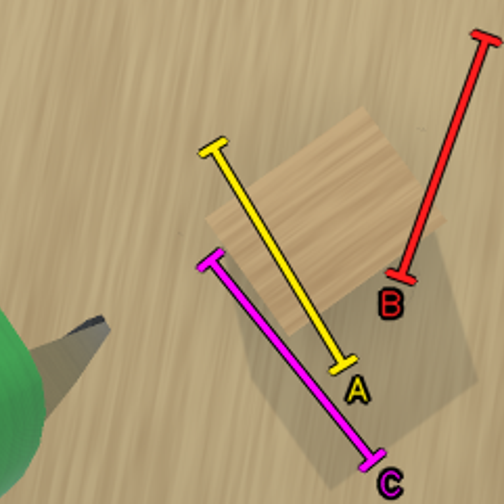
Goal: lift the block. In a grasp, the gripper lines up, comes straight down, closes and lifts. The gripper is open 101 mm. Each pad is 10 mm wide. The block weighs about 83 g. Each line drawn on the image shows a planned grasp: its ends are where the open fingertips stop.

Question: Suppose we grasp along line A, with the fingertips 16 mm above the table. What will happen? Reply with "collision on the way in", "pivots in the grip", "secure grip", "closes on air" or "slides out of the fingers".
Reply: secure grip
